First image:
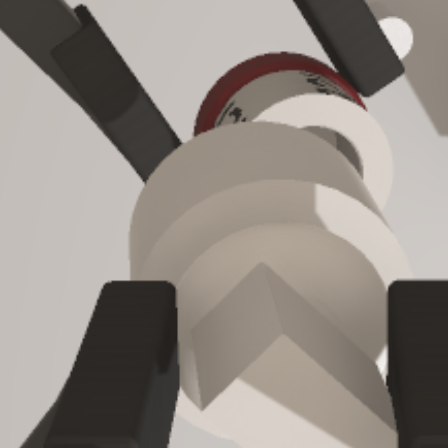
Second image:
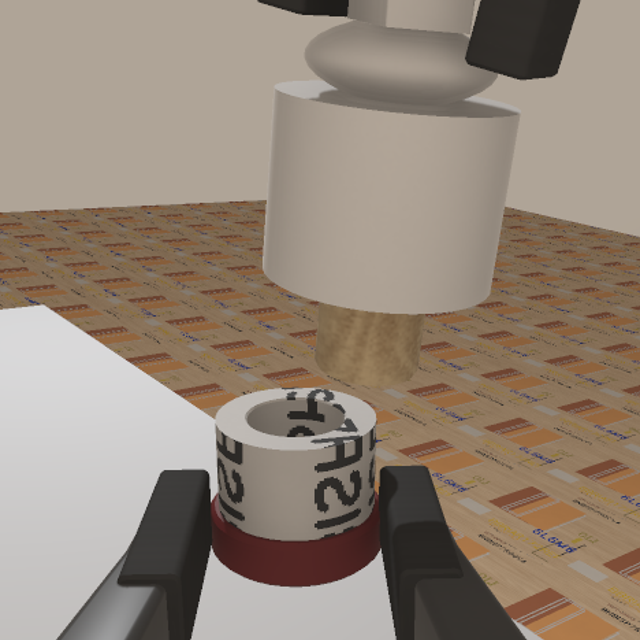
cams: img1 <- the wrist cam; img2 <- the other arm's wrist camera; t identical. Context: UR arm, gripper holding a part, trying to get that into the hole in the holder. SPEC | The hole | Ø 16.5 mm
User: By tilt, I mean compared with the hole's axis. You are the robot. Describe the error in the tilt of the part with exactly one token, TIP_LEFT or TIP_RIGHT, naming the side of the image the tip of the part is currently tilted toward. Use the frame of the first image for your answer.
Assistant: TIP_RIGHT
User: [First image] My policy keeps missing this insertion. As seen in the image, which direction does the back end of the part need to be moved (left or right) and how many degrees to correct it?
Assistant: Right, 6 degrees
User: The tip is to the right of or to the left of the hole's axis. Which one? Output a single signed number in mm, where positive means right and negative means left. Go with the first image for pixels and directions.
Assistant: -13.1
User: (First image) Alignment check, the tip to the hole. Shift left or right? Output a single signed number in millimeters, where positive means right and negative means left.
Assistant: 13.1
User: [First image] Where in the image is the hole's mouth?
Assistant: (311, 176)
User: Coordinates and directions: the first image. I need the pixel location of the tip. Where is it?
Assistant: (243, 206)
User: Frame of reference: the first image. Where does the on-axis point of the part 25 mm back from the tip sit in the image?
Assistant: (261, 268)
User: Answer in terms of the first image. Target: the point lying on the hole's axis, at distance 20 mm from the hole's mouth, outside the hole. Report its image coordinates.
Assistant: (344, 218)
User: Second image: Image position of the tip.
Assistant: (365, 365)
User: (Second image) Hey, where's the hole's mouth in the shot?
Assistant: (296, 416)
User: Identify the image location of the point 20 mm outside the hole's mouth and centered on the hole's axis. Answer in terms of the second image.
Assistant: (295, 300)
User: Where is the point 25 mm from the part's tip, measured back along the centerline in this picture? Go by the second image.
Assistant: (384, 207)
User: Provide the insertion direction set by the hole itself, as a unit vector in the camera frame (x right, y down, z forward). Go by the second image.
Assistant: [0.00, 0.94, 0.34]
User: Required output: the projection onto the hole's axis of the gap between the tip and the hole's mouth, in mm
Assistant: 11.4
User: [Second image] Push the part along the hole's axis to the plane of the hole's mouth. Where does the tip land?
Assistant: (364, 432)
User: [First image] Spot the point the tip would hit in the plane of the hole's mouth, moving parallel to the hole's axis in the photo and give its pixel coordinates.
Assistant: (229, 182)
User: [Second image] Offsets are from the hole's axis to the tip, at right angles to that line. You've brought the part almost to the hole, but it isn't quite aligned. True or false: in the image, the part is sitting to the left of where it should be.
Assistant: False
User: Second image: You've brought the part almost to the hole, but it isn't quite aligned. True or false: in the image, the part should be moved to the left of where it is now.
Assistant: True
